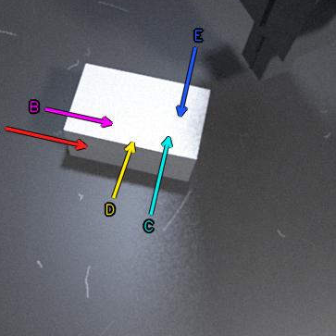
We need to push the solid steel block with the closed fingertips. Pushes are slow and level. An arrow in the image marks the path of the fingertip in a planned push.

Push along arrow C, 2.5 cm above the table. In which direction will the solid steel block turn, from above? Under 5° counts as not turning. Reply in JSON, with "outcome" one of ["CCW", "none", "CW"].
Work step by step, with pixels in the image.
The push goes from (151, 213) to (168, 138).
In the image, it goes mostly up.
The center of mass is at (137, 123). Projected to the push's height, it's at (138, 114).
The push's line passes right of the center of mass.
Pushing up, right of the center of mass, turns it counterclockwise.
Answer: {"outcome": "CCW"}
